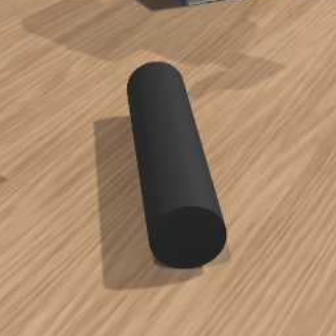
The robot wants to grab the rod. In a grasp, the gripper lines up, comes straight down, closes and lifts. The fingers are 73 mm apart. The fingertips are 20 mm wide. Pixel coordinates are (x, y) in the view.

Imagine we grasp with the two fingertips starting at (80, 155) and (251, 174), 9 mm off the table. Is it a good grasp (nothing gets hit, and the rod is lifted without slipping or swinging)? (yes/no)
yes
